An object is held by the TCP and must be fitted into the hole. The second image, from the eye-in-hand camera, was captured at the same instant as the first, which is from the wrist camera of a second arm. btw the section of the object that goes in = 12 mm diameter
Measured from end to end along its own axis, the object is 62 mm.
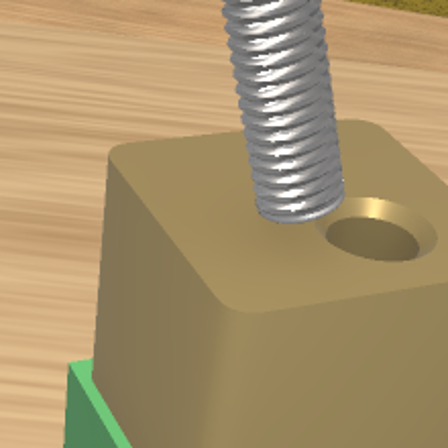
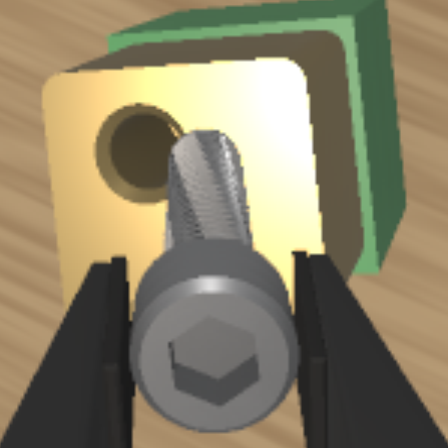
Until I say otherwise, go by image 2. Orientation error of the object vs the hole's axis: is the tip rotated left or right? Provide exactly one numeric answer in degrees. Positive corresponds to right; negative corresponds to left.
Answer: -16.3
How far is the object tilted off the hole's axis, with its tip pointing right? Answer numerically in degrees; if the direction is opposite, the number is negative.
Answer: -16.3
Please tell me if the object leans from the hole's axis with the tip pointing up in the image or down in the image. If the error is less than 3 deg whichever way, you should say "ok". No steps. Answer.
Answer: Up
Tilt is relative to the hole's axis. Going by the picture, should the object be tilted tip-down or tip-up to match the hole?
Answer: tip-down
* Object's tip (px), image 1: (301, 202)
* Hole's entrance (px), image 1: (375, 228)
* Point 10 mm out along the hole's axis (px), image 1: (392, 161)
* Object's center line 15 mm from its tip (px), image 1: (284, 93)
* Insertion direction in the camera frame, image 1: [-0.09, 0.73, 0.67]
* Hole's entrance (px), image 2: (142, 154)
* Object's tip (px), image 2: (204, 162)
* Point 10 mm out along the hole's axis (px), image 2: (122, 167)
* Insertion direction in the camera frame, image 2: [0.31, -0.07, 0.95]
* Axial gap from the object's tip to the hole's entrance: 5.1 mm
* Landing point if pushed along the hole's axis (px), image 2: (213, 155)
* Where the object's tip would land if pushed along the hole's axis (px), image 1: (294, 236)
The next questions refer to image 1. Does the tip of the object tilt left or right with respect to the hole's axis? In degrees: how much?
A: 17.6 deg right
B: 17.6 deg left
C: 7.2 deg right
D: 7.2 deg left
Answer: A
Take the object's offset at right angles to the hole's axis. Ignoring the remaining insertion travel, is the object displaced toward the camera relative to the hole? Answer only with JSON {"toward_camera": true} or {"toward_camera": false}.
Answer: {"toward_camera": true}
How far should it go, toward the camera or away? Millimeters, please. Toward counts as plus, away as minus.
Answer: -6.5 mm
